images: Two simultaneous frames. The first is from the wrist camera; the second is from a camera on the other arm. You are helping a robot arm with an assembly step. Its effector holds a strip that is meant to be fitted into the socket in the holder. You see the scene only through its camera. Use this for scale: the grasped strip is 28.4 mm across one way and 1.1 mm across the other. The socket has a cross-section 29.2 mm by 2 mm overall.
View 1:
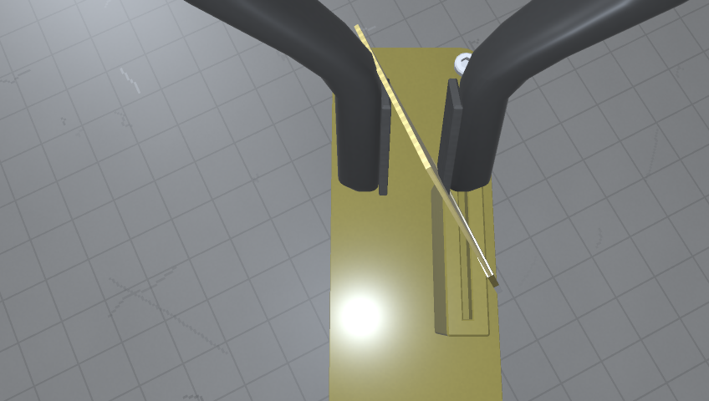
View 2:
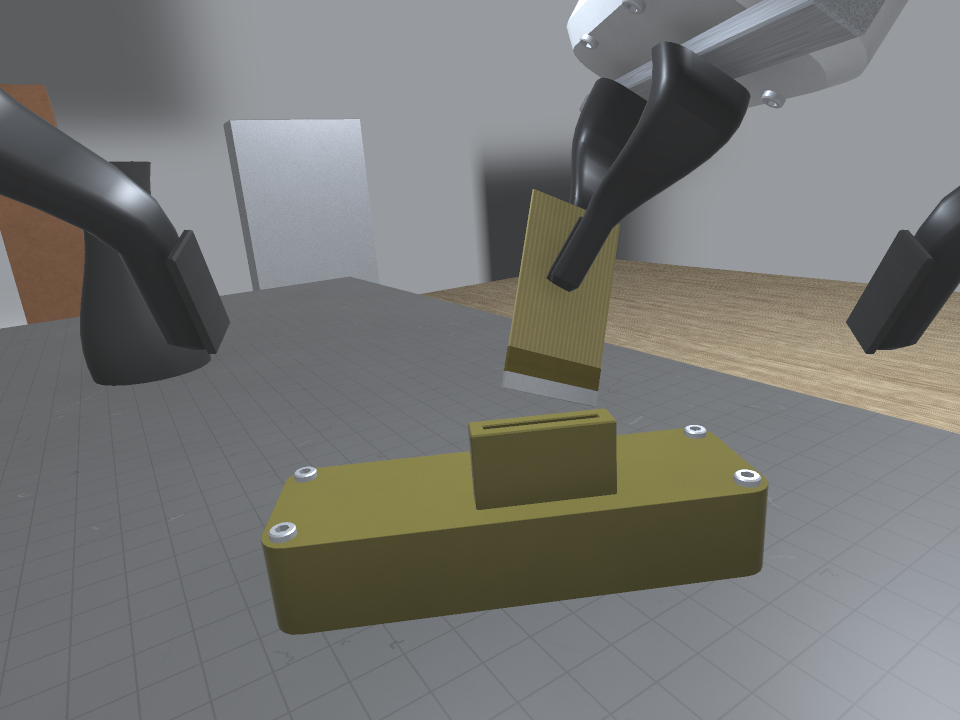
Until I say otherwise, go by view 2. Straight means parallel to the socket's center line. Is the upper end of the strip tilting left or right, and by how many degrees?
Right, 11 degrees
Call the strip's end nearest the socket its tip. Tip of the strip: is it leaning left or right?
Left.
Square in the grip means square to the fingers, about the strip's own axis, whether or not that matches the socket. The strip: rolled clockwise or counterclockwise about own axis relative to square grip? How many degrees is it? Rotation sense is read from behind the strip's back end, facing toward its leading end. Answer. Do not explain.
Counterclockwise, 19 deg
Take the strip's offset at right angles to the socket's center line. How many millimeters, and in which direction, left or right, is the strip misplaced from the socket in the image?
3 mm, right
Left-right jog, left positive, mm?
3 mm
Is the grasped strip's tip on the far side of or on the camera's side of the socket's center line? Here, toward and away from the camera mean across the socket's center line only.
Far side
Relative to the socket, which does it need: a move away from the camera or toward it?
toward
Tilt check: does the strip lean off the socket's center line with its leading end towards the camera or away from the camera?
Towards
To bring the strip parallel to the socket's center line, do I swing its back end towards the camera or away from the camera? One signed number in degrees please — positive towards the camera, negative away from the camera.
25
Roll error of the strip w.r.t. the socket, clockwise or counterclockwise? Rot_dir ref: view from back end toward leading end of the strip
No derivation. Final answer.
Counterclockwise
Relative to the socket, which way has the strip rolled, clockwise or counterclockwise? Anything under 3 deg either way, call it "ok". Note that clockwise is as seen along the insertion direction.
Counterclockwise
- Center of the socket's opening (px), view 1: (465, 249)
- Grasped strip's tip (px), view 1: (469, 233)
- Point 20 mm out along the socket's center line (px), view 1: (485, 237)
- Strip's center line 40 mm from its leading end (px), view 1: (410, 128)
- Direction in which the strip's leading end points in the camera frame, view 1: [0.37, 0.44, 0.82]
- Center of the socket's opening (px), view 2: (540, 421)
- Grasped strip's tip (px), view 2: (550, 397)
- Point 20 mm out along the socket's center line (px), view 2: (537, 344)
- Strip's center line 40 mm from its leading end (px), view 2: (572, 243)
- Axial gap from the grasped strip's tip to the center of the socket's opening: 6 mm
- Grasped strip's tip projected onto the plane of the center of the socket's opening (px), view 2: (551, 419)
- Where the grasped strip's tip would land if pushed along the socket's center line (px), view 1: (464, 237)
